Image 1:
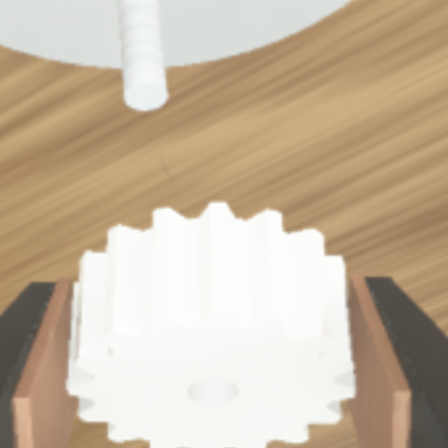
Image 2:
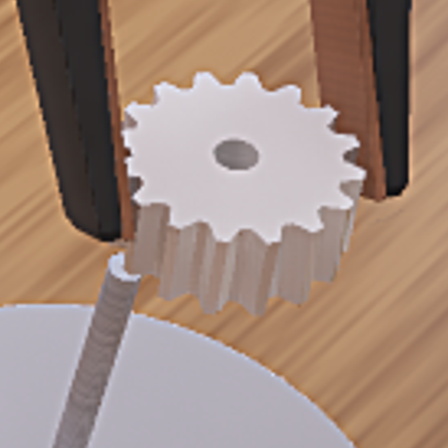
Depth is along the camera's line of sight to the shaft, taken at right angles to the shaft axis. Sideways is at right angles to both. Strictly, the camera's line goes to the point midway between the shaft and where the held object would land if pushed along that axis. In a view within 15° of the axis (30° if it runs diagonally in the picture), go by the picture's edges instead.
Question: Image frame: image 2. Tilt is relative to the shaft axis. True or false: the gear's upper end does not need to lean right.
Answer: false
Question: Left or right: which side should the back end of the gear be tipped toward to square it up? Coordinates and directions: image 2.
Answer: Right
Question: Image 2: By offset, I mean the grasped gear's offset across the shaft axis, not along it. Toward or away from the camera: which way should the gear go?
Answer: Away from the camera
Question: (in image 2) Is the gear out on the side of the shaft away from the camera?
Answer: No
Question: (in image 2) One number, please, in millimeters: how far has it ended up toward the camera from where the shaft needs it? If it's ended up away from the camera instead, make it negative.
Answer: +7.1 mm
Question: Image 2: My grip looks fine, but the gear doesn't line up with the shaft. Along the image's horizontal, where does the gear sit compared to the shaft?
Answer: To the right of it.
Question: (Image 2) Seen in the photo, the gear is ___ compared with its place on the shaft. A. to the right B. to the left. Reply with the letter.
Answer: A
